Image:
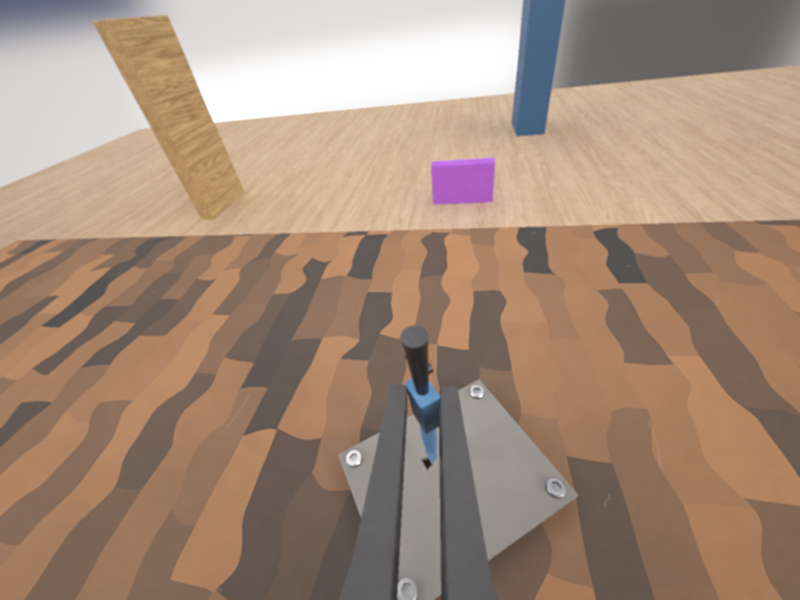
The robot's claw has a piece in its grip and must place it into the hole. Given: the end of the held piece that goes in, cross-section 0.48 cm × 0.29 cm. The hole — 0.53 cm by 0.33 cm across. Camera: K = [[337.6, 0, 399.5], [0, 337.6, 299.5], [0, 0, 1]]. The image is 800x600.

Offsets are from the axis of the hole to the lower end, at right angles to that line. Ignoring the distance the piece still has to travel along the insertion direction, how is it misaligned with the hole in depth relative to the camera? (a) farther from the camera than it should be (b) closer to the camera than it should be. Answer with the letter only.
b

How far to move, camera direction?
1.2 mm away from the camera.

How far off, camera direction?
1.2 mm too close to the camera.

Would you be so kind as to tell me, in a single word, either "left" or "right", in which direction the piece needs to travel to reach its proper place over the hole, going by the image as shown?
left

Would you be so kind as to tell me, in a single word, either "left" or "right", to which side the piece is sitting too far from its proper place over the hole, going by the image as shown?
right
